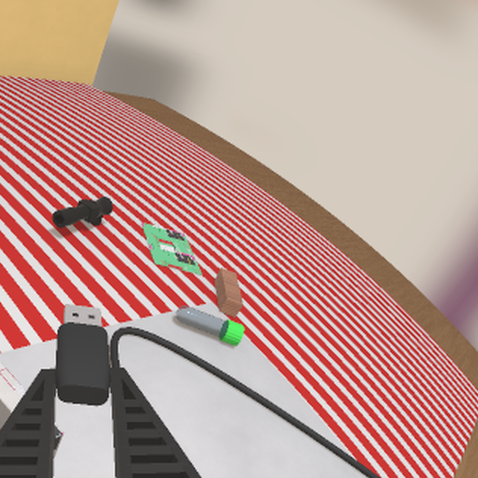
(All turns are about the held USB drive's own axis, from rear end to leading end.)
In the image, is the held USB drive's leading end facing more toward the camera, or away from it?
Away
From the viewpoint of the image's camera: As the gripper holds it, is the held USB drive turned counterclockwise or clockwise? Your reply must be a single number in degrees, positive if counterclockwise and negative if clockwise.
-10.0
